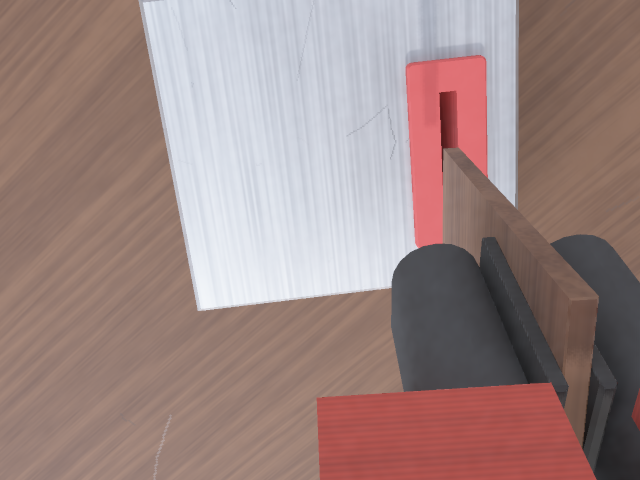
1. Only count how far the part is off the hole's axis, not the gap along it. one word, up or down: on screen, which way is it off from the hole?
down
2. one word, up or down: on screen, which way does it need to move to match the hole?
up
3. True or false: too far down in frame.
True
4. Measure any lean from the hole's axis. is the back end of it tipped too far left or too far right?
left
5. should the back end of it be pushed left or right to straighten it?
right
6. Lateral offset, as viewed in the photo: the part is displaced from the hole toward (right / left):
Left
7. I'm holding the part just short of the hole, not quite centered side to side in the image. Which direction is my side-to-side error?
Leftward.
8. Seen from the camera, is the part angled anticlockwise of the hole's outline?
No
